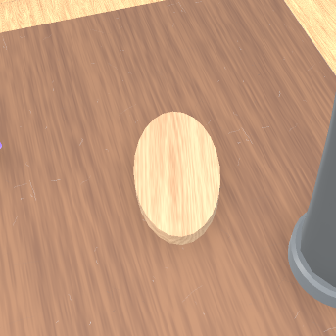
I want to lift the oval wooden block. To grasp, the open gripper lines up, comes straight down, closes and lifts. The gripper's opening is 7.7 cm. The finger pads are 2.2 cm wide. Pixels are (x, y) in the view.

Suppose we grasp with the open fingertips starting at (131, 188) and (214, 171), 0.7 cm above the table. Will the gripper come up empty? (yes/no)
yes
